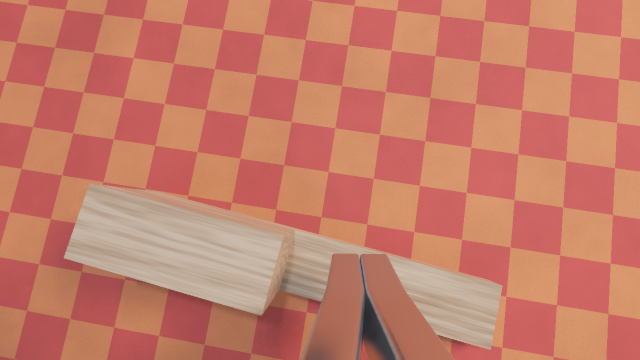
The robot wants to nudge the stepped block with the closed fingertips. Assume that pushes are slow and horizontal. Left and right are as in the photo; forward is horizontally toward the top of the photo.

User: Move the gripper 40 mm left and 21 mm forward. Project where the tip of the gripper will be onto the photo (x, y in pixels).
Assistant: (250, 220)

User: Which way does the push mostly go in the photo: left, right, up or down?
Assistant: left

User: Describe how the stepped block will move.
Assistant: It slides, and turns counterclockwise by about 10° (seen from above).
